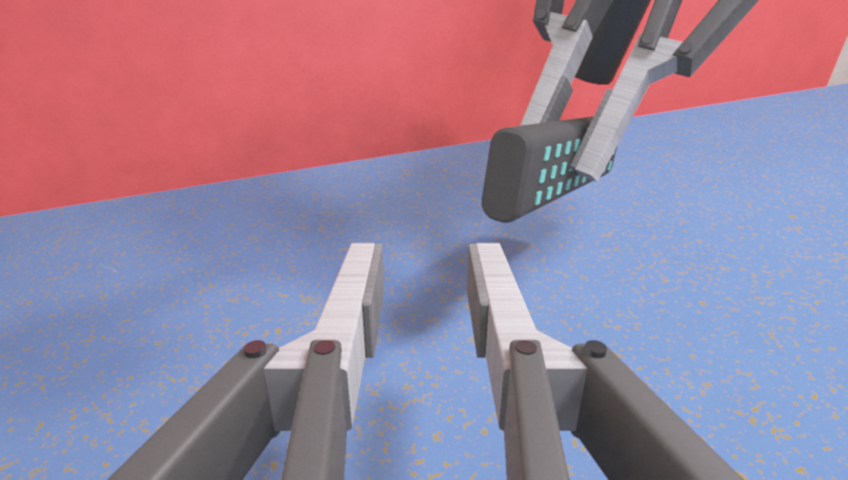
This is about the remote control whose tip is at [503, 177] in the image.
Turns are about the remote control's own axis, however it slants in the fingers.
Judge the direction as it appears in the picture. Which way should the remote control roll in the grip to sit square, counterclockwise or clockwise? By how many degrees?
clockwise, 8.3 degrees

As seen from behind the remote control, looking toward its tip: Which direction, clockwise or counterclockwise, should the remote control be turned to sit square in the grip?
counterclockwise

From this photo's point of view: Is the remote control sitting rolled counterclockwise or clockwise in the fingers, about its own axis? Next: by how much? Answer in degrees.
counterclockwise, 8.3 degrees
